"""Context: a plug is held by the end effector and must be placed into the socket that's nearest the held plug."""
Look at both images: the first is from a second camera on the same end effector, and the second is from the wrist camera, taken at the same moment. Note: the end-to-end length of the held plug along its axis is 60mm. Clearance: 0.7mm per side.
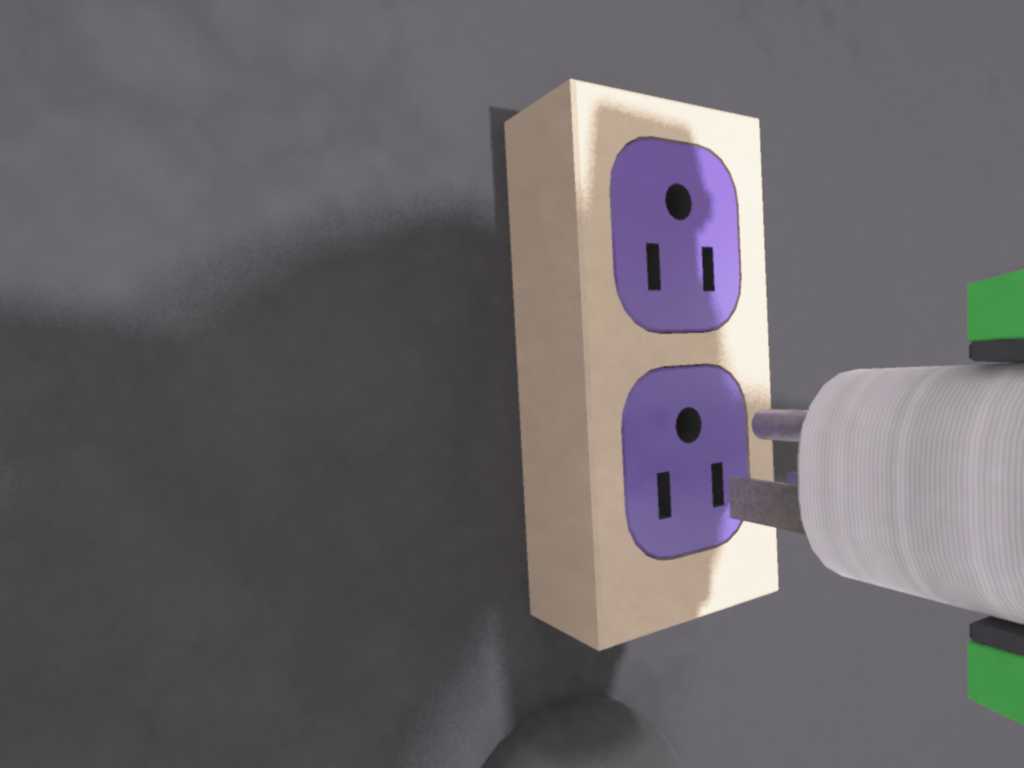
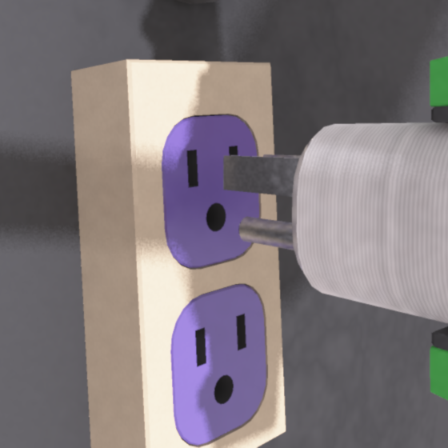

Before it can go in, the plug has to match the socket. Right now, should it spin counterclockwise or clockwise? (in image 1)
counterclockwise

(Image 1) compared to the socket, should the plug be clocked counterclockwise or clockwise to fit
counterclockwise

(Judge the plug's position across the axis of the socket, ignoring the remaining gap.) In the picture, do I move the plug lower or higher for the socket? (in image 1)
Move it lower in the picture.

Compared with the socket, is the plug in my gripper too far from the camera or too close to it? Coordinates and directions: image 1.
It's too far from the camera.

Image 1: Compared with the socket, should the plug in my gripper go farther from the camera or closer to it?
It should go closer to the camera.

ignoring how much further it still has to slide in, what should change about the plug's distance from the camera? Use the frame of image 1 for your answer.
make it closer

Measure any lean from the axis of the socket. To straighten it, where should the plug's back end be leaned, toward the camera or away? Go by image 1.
It should be leaned away from the camera.
